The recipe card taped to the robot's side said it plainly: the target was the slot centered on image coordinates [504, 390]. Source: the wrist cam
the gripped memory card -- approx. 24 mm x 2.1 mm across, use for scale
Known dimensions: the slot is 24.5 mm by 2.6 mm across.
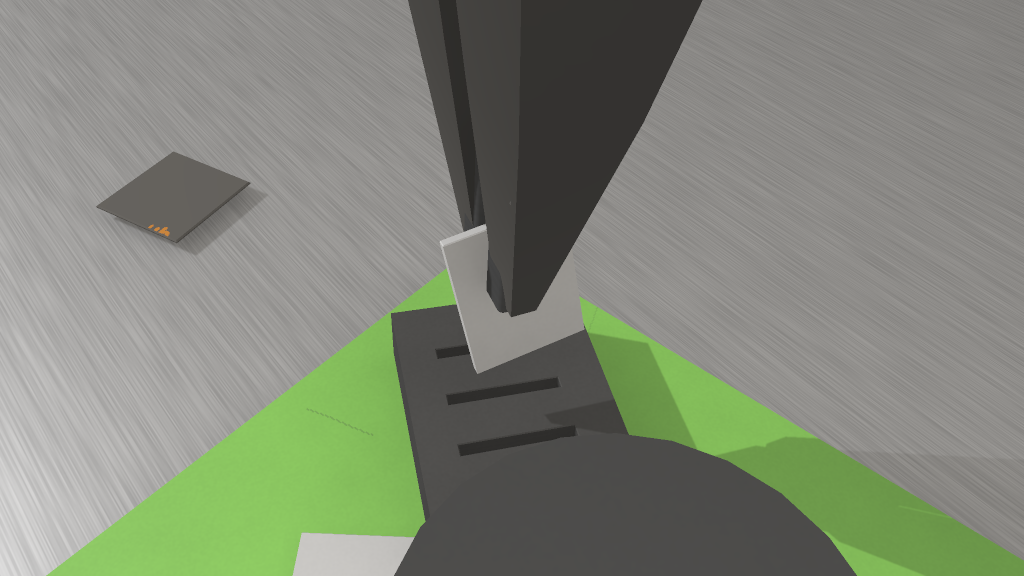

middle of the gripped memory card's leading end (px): (529, 349)
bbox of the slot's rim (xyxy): [446, 376, 561, 404]
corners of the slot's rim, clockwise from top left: (446, 394), (557, 376), (561, 386), (448, 404)
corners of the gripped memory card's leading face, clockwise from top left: (474, 368), (580, 324), (584, 330), (477, 374)
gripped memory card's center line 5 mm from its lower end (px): (526, 330)
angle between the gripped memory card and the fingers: 15°
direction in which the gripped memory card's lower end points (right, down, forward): [0.17, 0.77, 0.61]
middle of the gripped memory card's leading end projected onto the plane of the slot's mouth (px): (525, 385)
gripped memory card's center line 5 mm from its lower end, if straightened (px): (531, 332)
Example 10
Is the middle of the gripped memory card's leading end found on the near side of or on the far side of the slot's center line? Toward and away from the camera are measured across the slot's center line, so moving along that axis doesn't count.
far side
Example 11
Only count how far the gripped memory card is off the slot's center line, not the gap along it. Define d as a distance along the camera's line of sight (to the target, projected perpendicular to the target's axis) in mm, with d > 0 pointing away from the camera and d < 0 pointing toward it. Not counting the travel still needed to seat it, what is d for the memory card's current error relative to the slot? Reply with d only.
2
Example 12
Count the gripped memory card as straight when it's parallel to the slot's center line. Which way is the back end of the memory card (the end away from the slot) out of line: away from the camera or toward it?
Away from the camera
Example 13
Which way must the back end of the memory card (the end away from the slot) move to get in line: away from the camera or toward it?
Toward it
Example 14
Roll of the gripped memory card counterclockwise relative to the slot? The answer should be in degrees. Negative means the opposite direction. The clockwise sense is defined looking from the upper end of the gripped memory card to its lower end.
+9
